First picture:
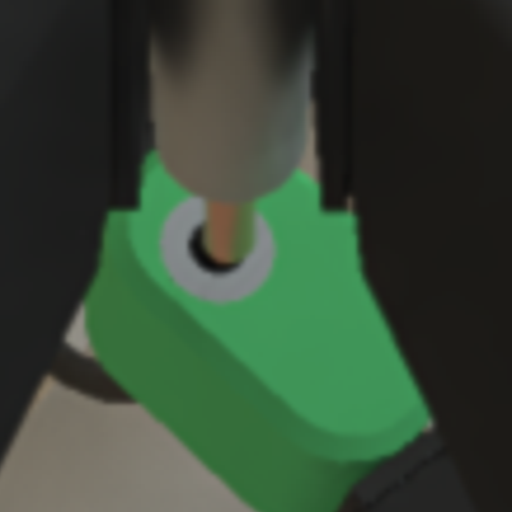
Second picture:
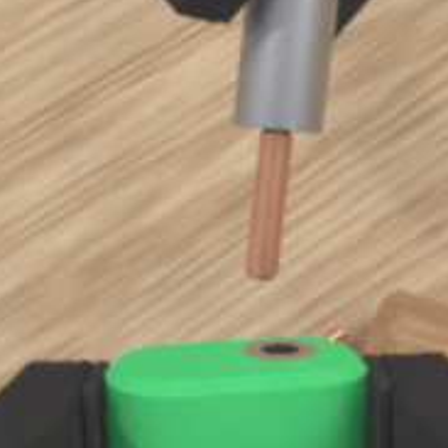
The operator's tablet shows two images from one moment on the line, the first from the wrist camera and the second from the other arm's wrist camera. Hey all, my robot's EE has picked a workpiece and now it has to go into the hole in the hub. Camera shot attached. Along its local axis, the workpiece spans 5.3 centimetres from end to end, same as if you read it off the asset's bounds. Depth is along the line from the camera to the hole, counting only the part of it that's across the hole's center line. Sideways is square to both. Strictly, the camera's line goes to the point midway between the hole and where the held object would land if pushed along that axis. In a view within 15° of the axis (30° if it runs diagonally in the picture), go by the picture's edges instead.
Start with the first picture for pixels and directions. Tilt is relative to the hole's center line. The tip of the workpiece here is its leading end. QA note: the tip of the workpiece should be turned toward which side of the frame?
Left
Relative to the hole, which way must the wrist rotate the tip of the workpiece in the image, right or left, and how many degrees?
Left, 9.2 degrees
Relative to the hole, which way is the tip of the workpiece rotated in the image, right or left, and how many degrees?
Right, 9.2 degrees
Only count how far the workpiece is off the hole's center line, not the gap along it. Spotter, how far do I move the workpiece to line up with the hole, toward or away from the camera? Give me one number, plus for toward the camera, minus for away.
-3.0 mm
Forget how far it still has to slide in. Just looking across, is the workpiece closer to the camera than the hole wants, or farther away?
closer
